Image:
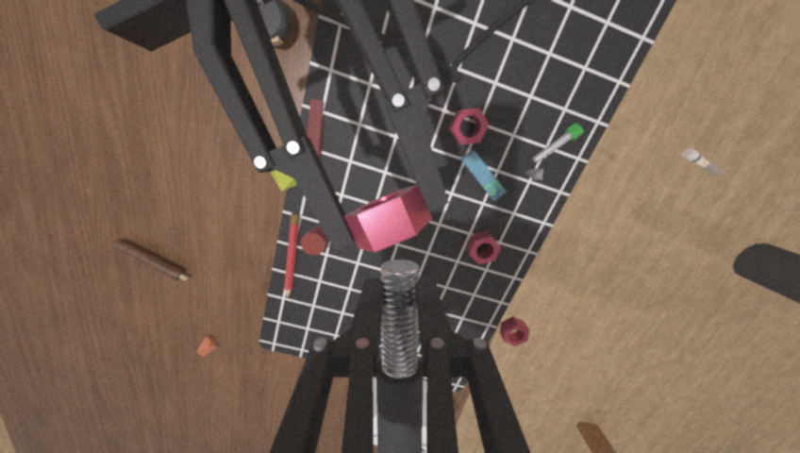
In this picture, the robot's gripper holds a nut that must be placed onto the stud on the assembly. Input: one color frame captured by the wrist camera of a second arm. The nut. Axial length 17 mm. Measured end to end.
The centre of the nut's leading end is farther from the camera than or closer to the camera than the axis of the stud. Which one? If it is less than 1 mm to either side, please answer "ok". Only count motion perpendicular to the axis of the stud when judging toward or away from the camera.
closer

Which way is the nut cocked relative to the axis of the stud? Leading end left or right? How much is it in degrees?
23° right

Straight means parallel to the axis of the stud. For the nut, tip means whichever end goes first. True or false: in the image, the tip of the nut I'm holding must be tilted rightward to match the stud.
False

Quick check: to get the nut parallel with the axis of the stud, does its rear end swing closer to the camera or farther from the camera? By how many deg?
1° farther
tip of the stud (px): (399, 265)
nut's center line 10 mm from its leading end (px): (386, 215)
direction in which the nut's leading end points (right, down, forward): [0.39, 0.90, 0.21]
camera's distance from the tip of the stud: 14.2 cm
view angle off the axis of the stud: 70°
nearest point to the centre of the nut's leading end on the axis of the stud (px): (399, 230)
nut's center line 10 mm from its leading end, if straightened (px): (395, 213)
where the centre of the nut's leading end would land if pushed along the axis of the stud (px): (395, 271)
